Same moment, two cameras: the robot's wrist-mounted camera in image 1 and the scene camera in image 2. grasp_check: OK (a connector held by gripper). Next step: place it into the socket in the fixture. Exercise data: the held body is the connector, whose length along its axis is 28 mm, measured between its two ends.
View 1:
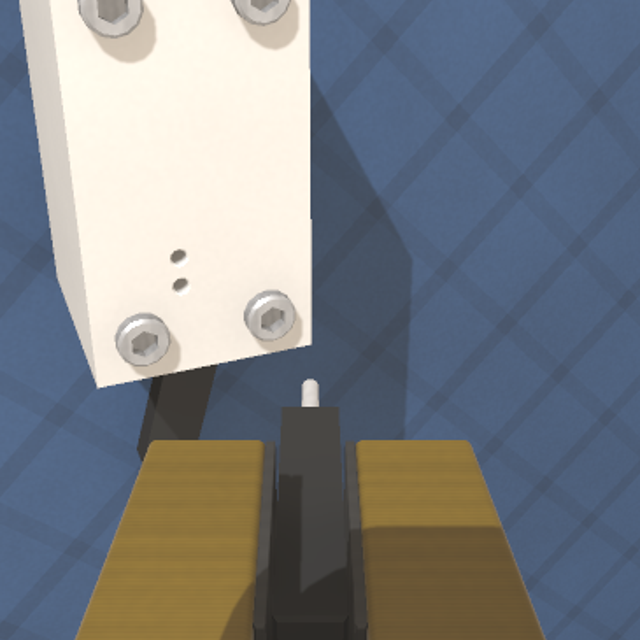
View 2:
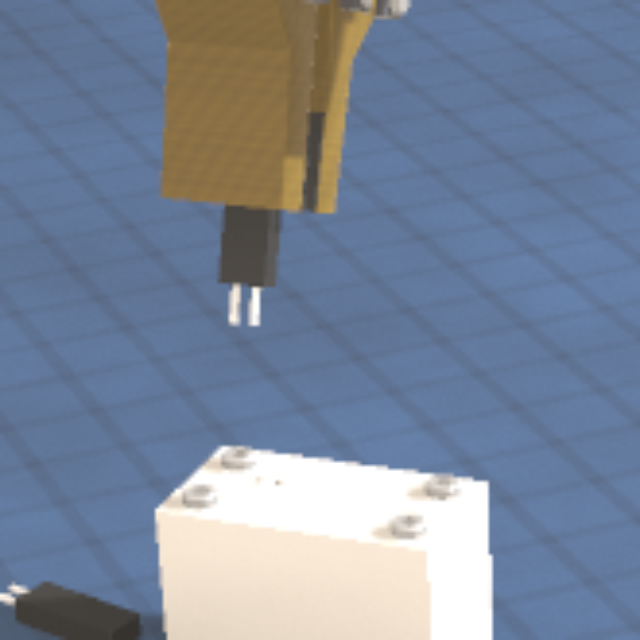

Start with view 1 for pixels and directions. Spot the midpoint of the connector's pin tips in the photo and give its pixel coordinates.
(310, 403)

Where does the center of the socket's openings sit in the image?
(180, 272)

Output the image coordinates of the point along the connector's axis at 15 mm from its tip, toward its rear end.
(310, 518)

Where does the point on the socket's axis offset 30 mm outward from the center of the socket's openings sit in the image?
(270, 414)

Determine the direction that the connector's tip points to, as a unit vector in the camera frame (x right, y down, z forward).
[0.00, -0.45, 0.89]

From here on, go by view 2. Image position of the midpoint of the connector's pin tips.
(243, 324)

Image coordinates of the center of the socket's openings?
(266, 481)

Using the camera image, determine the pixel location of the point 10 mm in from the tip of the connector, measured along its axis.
(248, 261)

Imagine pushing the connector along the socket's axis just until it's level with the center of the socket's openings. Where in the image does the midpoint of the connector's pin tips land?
(255, 490)

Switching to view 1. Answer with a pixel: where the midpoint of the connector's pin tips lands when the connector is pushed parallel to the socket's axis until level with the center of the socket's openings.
(213, 268)

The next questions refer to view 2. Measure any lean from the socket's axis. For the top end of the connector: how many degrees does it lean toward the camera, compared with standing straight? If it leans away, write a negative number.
-20°

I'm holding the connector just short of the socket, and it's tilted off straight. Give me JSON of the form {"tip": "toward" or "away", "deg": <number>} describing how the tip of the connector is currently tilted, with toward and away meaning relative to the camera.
{"tip": "toward", "deg": 20}

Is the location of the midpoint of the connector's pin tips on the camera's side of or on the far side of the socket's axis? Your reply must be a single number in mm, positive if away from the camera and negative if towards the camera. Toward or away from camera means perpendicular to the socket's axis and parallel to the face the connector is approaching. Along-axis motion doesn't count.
-3

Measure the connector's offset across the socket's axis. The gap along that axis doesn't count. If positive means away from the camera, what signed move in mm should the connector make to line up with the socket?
+3 mm

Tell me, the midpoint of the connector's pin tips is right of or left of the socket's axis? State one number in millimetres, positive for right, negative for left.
-2

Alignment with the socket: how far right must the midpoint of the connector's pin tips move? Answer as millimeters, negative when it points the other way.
+2
